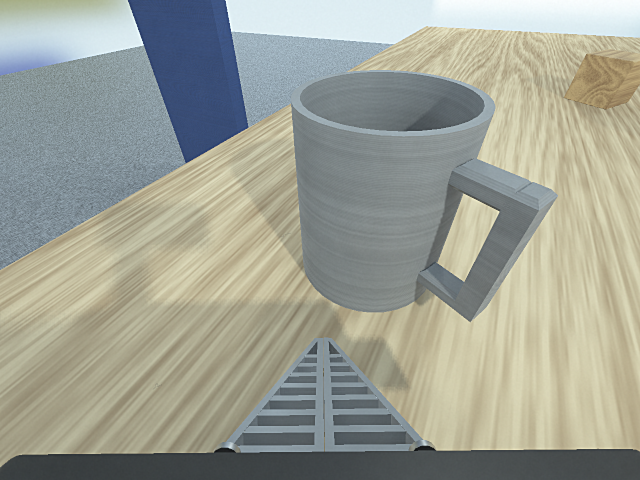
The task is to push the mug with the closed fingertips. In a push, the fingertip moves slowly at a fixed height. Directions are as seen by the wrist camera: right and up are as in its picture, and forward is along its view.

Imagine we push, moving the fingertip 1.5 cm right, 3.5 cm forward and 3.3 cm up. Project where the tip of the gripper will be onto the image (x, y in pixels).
(349, 262)

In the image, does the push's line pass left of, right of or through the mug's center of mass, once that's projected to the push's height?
Left of it

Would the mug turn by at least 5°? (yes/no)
yes

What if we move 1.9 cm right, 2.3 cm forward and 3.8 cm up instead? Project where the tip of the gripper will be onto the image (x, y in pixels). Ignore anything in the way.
(360, 253)

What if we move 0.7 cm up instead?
(323, 331)
